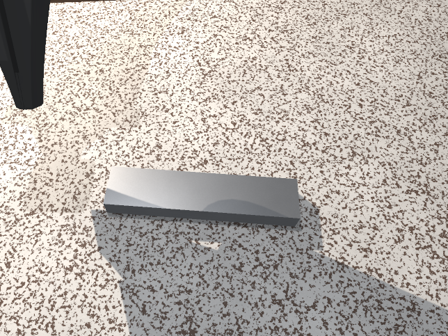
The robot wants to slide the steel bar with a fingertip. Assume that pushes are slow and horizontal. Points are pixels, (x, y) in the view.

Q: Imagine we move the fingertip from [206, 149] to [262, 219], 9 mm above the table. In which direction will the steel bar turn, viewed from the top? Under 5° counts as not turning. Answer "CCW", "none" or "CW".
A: CW
